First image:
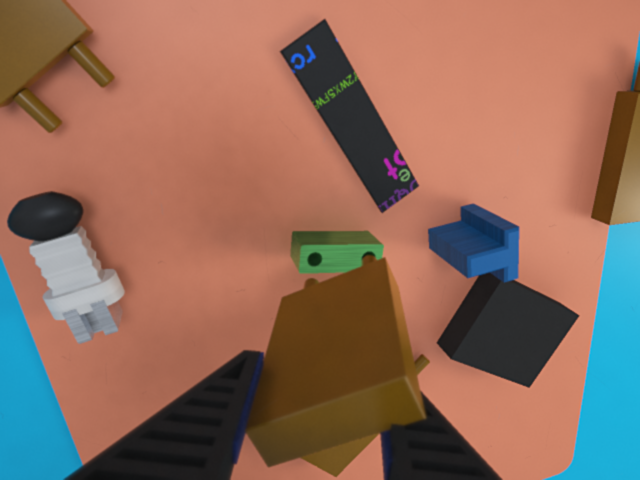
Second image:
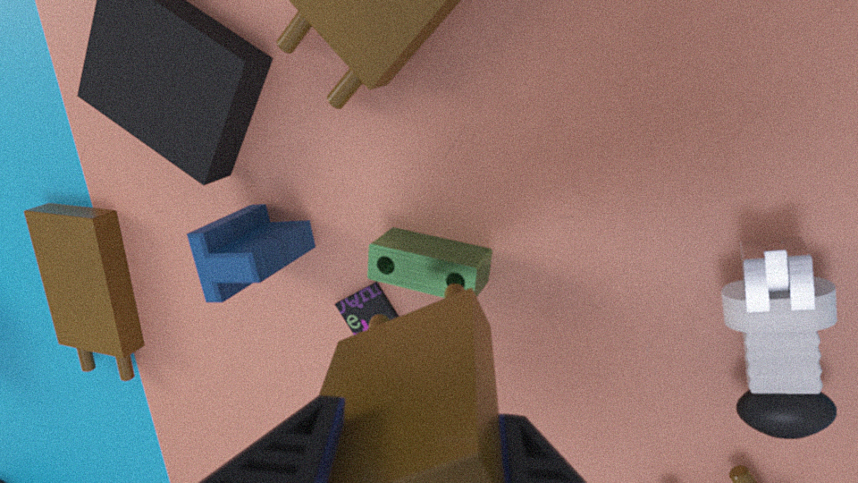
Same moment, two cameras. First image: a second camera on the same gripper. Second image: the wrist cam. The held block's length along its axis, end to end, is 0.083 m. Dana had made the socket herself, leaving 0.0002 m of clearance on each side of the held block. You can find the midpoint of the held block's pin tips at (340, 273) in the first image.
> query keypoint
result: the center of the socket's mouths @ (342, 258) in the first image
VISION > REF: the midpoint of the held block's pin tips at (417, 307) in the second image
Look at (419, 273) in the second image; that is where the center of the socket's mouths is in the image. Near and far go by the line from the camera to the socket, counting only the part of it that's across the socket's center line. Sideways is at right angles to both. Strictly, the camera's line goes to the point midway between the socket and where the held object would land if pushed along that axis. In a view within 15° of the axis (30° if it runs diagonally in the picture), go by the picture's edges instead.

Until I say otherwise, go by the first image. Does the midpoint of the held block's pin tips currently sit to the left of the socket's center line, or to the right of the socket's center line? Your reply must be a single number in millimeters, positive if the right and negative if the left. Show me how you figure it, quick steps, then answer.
Leading end at (340, 273), socket at (342, 258)
Gap along the axis ≈ 19.1 mm
Pushed straight in, it lands at (327, 255)
Its miss has a component of 15.1 px to the left
Scale that way ≈ 2.21 px/mm
Offset = 15.1 / 2.21 = 6.8 mm
Answer: -6.8

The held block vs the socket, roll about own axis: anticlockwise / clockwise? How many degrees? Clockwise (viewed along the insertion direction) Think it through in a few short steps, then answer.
Across its leading end, its midline runs from (305, 287) to (376, 259)
Matched to the socket, that would run from (301, 269) to (379, 277)
So it's rolled about 30° anticlockwise
Answer: Anticlockwise, 30 deg

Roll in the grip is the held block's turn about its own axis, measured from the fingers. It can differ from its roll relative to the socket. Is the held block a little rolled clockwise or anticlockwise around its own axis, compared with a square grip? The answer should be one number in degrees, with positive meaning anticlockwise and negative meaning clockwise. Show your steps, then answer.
Across its leading end, its midline runs from (305, 287) to (376, 259)
Square in the fingers, that would run from (301, 269) to (379, 277)
So it's rolled about 30° anticlockwise
Answer: 30

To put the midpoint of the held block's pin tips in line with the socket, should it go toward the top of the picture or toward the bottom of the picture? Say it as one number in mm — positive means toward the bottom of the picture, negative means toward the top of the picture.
2.5

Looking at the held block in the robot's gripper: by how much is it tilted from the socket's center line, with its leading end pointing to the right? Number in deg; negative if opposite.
19
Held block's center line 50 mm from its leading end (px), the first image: (337, 344)
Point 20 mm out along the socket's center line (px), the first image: (357, 278)
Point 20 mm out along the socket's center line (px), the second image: (395, 298)
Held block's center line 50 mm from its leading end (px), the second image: (403, 406)
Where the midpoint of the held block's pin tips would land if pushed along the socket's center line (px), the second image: (439, 283)
